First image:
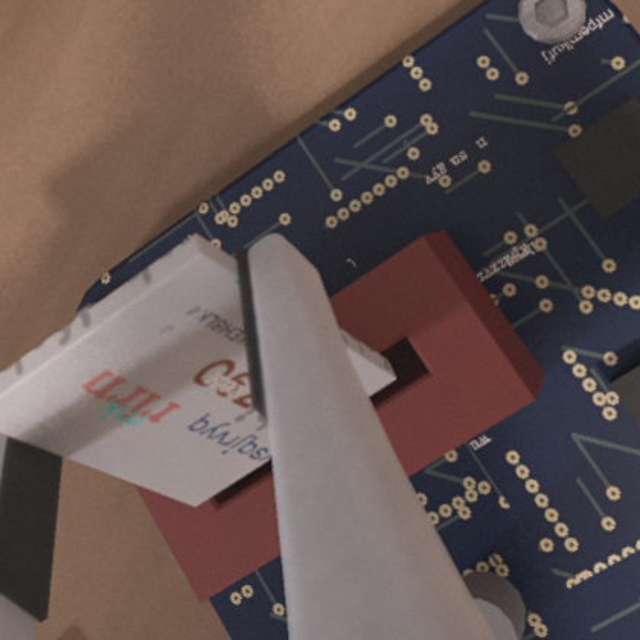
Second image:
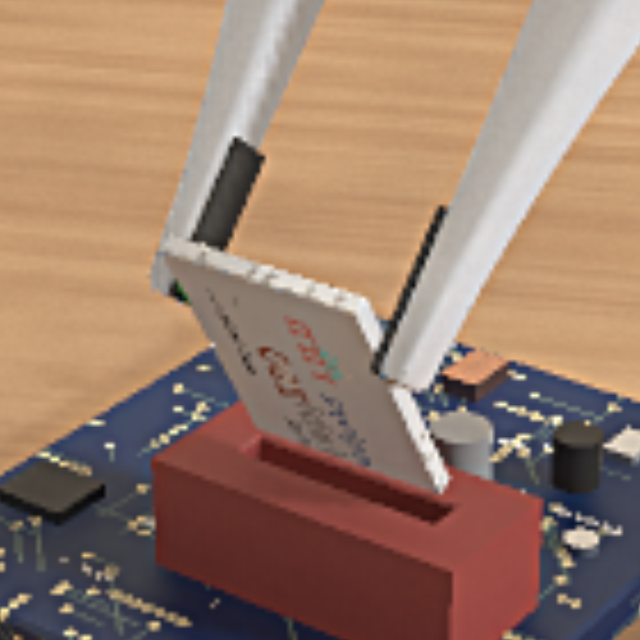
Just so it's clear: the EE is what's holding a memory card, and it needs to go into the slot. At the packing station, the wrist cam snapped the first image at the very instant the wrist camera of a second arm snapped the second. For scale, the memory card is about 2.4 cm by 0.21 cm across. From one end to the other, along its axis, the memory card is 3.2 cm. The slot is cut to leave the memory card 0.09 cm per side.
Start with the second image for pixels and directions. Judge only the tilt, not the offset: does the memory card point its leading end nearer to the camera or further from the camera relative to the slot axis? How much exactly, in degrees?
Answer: further, 25°
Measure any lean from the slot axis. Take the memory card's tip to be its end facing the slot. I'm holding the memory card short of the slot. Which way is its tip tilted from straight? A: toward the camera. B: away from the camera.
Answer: B
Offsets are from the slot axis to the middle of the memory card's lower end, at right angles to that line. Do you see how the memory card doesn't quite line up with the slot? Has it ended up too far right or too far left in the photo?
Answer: It's ended up too far right.
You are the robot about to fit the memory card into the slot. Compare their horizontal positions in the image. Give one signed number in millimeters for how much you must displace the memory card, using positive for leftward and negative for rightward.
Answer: +1 mm
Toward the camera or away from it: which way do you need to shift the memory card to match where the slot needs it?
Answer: Away
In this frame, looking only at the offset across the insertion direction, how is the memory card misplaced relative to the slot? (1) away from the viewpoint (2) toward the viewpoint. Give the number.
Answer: 2
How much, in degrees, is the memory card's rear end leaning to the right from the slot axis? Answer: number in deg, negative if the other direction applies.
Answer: -16
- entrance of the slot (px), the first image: [309, 423]
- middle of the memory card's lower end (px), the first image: [290, 435]
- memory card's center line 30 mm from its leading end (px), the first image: [94, 336]
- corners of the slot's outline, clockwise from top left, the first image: [196, 471], [405, 336], [429, 372], [217, 506]
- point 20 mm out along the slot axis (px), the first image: [245, 472]
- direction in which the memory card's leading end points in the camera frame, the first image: [0.58, 0.48, 0.66]
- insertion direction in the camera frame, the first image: [0.37, 0.10, 0.92]
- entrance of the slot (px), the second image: [344, 478]
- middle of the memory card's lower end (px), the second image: [352, 454]
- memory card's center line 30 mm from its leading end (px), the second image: [266, 285]
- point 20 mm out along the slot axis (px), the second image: [345, 313]
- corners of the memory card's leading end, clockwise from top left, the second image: [267, 414], [450, 480], [440, 495], [257, 429]
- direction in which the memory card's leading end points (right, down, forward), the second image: [0.27, 0.55, 0.79]
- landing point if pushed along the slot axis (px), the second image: [351, 481]
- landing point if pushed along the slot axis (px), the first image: [300, 428]
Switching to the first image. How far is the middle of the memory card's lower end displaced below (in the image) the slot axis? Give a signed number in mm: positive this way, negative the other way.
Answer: 1
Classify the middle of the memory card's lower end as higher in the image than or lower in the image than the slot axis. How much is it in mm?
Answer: lower, 1 mm
